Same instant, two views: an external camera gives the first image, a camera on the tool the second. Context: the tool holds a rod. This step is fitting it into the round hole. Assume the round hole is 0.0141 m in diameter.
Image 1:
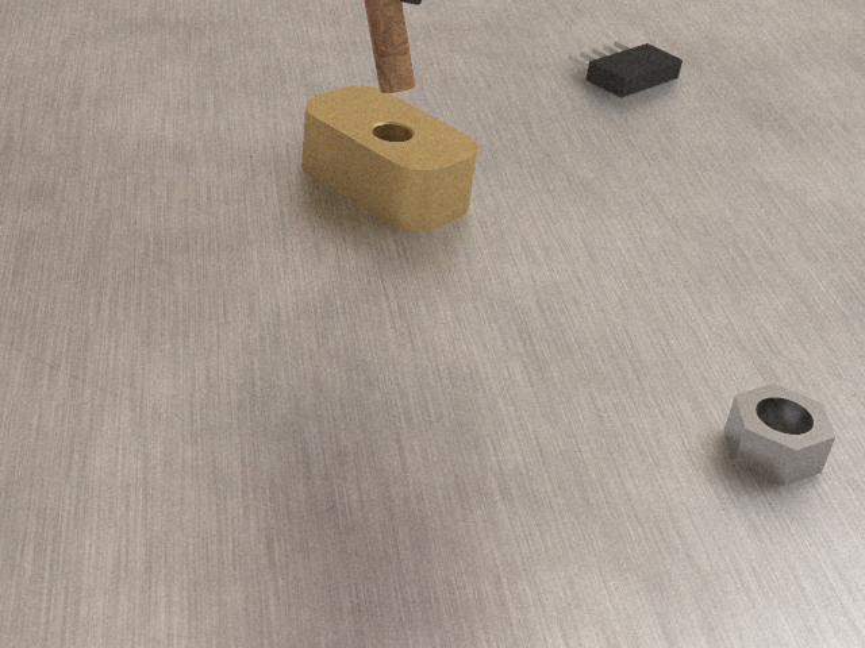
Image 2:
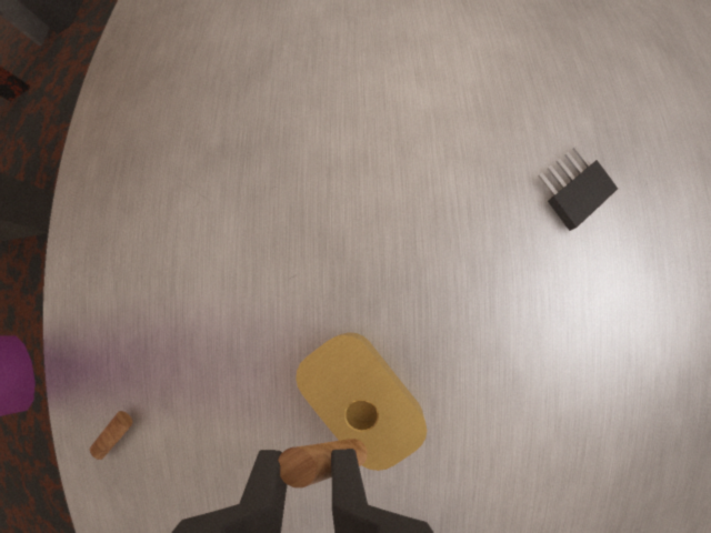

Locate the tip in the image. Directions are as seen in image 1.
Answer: (397, 88)
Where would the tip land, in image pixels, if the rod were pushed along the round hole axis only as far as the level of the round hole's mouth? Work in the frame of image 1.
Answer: (391, 144)
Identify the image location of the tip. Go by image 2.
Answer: (352, 453)
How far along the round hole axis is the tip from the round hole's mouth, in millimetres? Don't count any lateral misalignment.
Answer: 21.2 mm
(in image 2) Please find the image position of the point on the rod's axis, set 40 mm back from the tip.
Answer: (306, 465)
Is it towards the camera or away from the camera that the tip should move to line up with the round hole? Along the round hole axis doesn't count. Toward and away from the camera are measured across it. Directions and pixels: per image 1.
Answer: away
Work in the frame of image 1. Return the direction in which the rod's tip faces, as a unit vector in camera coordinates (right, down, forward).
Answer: [0.16, 0.92, 0.37]
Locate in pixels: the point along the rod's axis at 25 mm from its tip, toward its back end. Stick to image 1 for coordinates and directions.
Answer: (385, 13)
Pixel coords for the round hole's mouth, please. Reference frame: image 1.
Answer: (392, 131)
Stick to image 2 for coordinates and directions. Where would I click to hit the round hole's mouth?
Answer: (361, 415)
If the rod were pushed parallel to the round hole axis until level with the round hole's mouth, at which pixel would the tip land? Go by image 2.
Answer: (357, 435)
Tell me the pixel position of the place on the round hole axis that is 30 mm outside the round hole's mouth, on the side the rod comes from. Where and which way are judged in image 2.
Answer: (353, 438)
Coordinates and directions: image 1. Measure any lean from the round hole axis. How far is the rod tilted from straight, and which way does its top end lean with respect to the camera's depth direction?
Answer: 13 degrees, top end away from the camera
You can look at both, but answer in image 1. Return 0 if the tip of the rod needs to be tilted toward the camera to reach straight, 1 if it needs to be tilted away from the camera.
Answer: 1
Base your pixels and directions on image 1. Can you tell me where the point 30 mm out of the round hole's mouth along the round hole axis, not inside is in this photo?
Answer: (401, 52)
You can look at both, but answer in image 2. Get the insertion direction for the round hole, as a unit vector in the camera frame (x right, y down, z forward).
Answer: [0.11, 0.13, 0.99]
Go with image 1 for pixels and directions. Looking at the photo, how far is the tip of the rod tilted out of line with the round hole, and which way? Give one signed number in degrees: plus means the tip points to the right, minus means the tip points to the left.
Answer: 16°
